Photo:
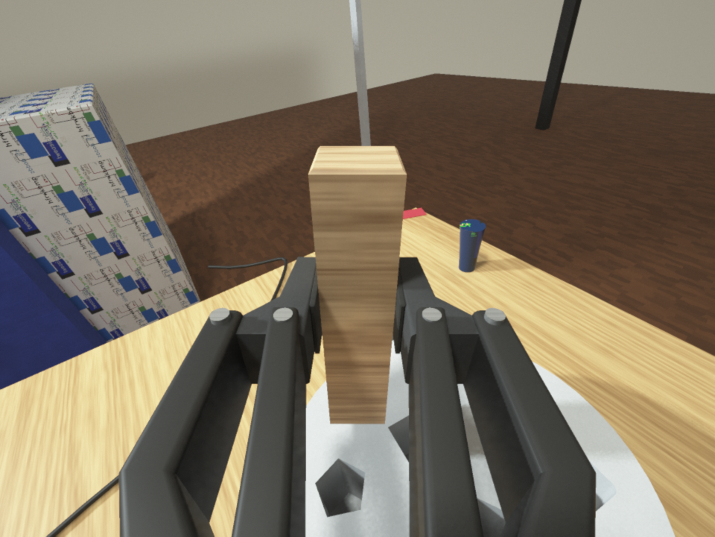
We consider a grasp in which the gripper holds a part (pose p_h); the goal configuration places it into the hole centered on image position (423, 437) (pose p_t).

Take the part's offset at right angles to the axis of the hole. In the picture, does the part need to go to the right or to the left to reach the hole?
It needs to go to the right.
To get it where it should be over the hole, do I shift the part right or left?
right
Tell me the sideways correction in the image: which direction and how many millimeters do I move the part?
Right, 28 mm
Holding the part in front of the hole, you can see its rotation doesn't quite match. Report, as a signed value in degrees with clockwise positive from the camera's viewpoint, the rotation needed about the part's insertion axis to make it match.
-27 degrees
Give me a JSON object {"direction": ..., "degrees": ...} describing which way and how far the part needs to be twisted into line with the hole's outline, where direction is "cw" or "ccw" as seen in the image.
{"direction": "ccw", "degrees": 27}
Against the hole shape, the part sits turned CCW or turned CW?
CW
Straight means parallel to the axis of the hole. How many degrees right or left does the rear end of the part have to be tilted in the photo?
5° left.
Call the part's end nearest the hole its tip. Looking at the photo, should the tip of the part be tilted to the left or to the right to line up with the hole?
To the right.
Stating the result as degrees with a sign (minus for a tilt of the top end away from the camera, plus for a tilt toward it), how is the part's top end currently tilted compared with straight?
-3°
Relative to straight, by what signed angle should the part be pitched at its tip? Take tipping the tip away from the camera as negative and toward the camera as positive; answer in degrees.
-3°
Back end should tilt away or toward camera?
toward
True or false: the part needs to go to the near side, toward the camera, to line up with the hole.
True
